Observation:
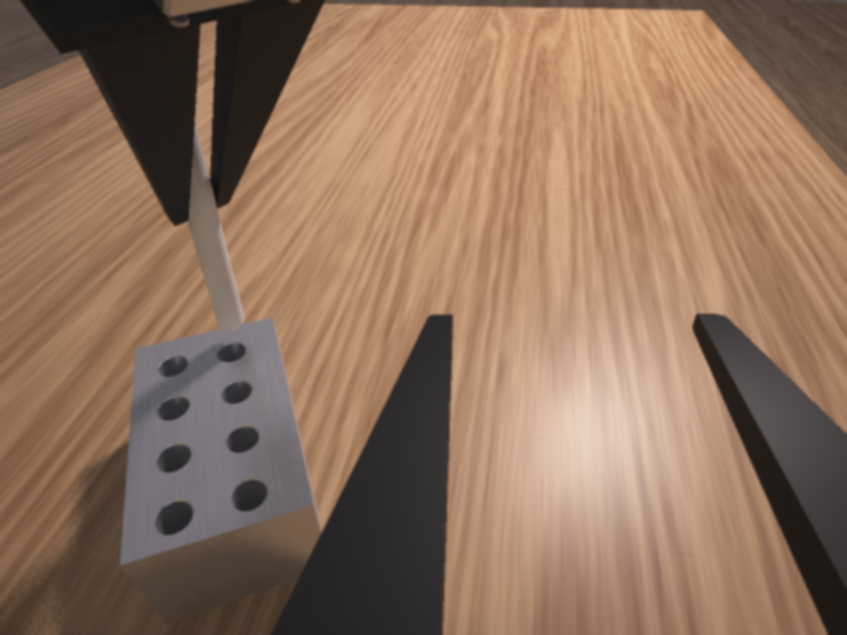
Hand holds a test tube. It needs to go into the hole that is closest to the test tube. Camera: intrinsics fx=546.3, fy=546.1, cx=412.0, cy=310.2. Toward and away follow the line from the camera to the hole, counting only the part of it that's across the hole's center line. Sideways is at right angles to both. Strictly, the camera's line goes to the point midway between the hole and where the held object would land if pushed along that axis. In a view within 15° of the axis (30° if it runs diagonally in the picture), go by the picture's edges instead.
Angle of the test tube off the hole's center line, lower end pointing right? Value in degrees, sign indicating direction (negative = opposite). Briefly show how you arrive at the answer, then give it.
Lower end at (231, 322)
50 mm back along its center line: (208, 239)
If it were straight, that would be at (204, 237)
The difference has a component of 3.4 px right
At about 2.38 px/mm, that's 3.4 / 2.38 = 1.4 mm
Its rear end leans asin(1.4 / 50) = 2° that way, so its lower end points left
=> -2
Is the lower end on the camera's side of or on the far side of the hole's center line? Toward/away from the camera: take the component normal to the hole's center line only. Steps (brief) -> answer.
Lower end at (231, 322), hole at (231, 352)
Gap along the axis ≈ 11.6 mm
Pushed straight in, it lands at (236, 339)
Its miss has a component of 10.3 px away from the camera
Scale that way ≈ 1.28 px/mm
Offset = 10.3 / 1.28 = 8.0 mm
=> Far side
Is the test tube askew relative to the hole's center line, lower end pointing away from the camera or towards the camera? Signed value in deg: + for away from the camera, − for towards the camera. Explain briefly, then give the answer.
If it were straight, the test tube would be seen about 52° from end-on
It's seen about 50° from end-on
Its rear end leans 52 - 50 = 2° towards the camera, so its lower end points away from the camera
=> 2
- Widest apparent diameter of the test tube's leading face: 25 px
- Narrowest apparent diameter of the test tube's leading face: 15 px
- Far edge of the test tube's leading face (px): (229, 315)
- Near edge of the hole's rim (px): (234, 360)
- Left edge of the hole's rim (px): (217, 356)
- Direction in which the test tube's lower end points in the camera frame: [-0.02, 0.75, 0.66]
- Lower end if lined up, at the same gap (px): (225, 335)
